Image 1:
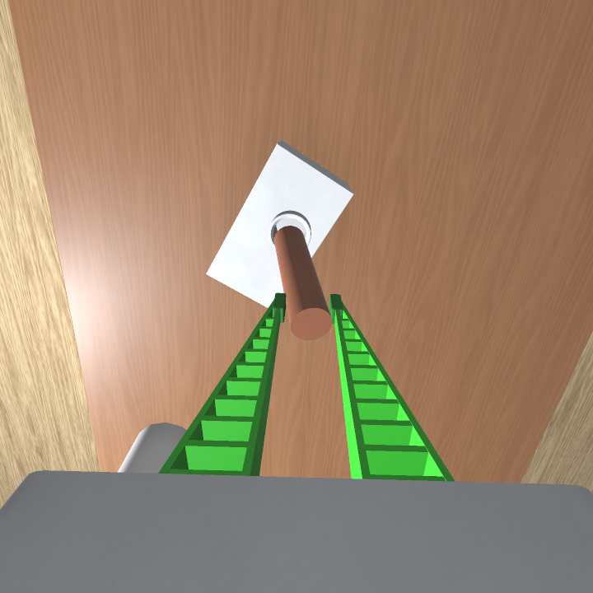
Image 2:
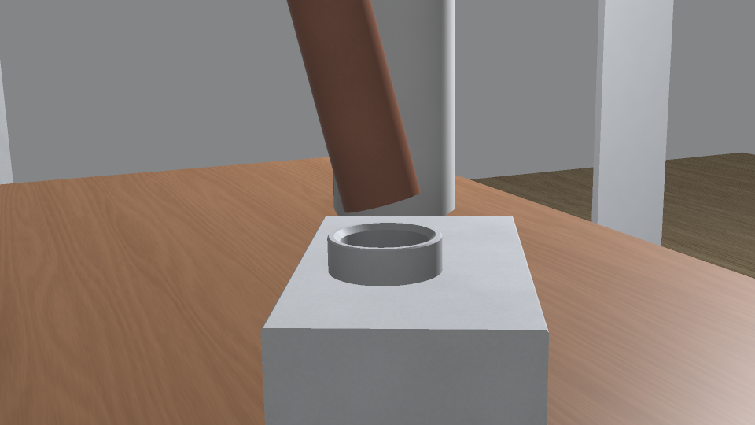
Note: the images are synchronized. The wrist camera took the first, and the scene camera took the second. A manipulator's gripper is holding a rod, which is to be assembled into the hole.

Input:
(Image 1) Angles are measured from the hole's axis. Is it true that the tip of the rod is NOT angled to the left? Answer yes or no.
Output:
no
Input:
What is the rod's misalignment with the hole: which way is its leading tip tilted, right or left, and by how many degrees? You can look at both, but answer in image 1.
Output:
Left, 12 degrees
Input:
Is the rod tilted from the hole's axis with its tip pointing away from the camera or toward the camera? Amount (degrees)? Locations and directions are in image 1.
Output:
Toward, 9 deg
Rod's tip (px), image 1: [289, 239]
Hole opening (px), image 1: [289, 234]
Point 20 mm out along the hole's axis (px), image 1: [288, 242]
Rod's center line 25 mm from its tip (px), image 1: [293, 257]
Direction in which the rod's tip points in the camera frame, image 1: [-0.15, -0.58, 0.80]
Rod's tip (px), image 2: [382, 201]
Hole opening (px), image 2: [384, 234]
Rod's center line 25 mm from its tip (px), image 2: [358, 112]
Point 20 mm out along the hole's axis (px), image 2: [383, 162]
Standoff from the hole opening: 9 mm
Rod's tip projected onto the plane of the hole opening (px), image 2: [382, 233]
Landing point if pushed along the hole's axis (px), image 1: [289, 236]
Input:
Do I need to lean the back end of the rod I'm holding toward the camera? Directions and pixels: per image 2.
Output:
Yes.
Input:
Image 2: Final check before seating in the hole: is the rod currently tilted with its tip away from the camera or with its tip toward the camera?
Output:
It is tilted with its tip 6° toward the camera.
